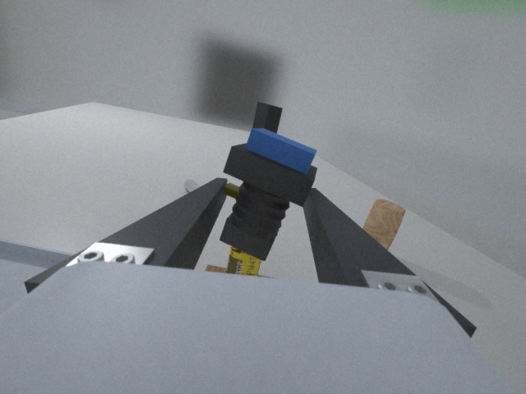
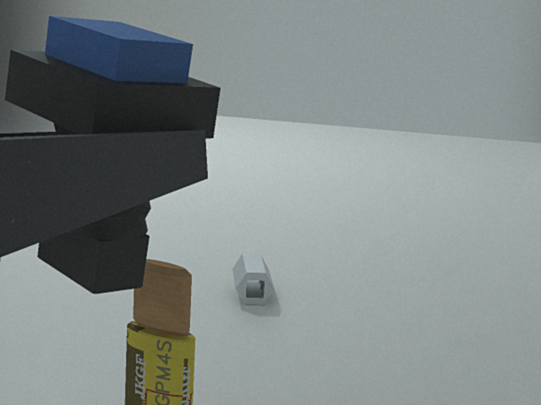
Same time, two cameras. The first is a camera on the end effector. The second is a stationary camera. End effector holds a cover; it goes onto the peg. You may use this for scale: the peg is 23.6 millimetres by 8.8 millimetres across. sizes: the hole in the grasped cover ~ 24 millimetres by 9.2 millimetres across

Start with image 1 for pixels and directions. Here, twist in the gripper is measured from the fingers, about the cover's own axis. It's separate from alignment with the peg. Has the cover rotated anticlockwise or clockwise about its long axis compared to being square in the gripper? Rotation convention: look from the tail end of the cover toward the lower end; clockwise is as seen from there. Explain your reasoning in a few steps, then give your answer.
Across its lower end, its midline runs from [224, 234] to [267, 255]
Square in the fingers, that would run from [222, 237] to [268, 252]
So it's rolled about 12° clockwise
Final answer: clockwise

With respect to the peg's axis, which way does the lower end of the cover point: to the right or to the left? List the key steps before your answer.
Lower end at [245, 244]
50 mm back along its center line: [272, 177]
If it were straight, that would be at [261, 174]
The difference has a component of 10.9 px to the right
At about 1.67 px/mm, that's 10.9 / 1.67 = 6.5 mm
Its tail end leans asin(6.5 / 50) = 7° that way, so its lower end points to the left
Final answer: left

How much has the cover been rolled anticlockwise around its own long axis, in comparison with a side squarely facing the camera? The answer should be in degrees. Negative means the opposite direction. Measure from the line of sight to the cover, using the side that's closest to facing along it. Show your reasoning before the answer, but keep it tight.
Across its lower end, its midline runs from [224, 234] to [267, 255]
Square to the camera, that would run from [223, 235] to [268, 253]
So it's rolled about 7° clockwise
Final answer: -7

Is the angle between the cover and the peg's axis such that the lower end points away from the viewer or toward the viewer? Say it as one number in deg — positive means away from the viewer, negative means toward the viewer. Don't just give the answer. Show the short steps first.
Lower end at [245, 244]
50 mm back along its center line: [272, 177]
If it were straight, that would be at [261, 174]
The difference has a component of 0.3 px away from the viewer
At about 0.47 px/mm, that's 0.3 / 0.47 = 0.6 mm
Its tail end leans asin(0.6 / 50) = 1° that way, so its lower end points toward the viewer
Final answer: -1

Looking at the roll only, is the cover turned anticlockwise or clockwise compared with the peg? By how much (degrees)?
13° clockwise

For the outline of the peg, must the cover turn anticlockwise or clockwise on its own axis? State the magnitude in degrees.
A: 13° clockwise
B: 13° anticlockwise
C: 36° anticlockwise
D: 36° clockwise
B

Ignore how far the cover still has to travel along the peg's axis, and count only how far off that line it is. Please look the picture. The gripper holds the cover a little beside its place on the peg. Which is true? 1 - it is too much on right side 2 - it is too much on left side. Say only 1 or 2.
2

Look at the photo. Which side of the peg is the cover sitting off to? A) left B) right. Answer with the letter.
A

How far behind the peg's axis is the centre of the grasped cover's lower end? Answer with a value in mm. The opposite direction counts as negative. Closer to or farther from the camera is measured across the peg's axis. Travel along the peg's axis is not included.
-31.9

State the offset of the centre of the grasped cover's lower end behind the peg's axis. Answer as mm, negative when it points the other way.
-31.9
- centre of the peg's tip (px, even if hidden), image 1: [252, 226]
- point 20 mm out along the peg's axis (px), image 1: [257, 203]
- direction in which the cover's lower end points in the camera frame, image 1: [-0.35, 0.88, 0.33]
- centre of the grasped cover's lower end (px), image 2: [88, 272]
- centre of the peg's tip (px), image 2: [163, 263]
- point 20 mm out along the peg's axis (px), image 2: [165, 204]
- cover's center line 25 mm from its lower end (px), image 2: [99, 193]
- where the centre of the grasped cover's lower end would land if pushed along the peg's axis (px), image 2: [88, 281]
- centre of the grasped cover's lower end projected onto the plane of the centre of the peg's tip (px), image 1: [245, 248]

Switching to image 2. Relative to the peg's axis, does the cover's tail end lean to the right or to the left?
right
